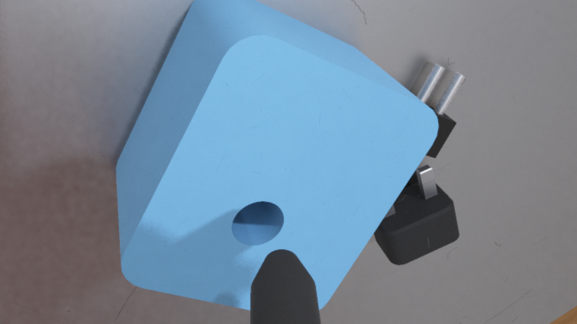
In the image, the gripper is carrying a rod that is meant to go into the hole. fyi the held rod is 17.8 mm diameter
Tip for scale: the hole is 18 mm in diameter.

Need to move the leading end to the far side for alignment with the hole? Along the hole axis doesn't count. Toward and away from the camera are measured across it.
yes

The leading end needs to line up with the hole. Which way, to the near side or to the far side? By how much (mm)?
5 mm to the far side

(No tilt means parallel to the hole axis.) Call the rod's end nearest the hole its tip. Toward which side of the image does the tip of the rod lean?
Right

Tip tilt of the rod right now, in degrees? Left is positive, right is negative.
-14°

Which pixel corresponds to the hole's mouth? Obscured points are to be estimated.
(258, 223)

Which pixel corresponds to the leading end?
(281, 262)

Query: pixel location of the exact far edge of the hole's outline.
(266, 242)

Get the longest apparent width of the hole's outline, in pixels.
54

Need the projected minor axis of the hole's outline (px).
42

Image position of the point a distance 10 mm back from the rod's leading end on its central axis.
(283, 288)

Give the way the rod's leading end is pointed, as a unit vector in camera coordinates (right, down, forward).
[0.00, -0.44, 0.90]

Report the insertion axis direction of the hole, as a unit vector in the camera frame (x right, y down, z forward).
[-0.25, -0.42, 0.87]

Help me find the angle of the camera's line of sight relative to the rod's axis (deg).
42

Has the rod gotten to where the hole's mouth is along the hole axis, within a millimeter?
no

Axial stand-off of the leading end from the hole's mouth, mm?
25 mm

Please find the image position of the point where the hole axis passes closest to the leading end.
(280, 276)

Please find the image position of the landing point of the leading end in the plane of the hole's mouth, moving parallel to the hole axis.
(259, 211)

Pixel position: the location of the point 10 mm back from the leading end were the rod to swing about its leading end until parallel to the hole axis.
(292, 287)
